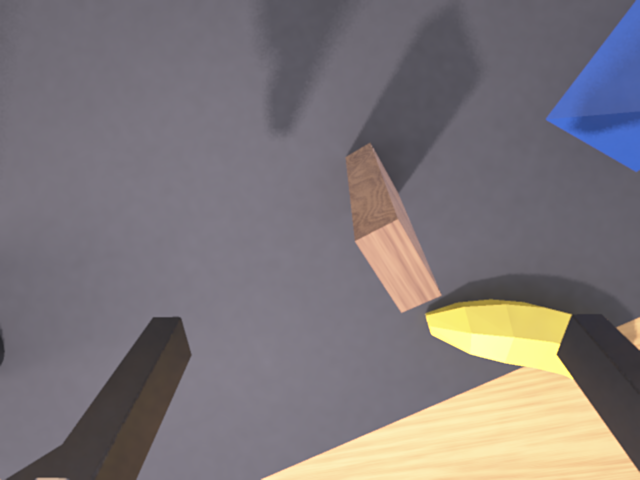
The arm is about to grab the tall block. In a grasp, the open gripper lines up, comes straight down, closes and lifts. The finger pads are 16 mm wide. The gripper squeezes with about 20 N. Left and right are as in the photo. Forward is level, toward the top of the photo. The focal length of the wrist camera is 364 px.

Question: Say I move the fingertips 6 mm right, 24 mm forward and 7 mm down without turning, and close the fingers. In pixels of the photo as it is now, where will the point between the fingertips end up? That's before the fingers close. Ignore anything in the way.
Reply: [396, 255]

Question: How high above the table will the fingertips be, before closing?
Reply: 70 mm

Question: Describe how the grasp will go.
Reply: It's held firmly, and lifts cleanly.

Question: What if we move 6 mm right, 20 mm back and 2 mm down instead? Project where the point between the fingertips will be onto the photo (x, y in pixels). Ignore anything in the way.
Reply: [385, 380]

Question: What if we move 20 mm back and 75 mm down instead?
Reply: [354, 258]
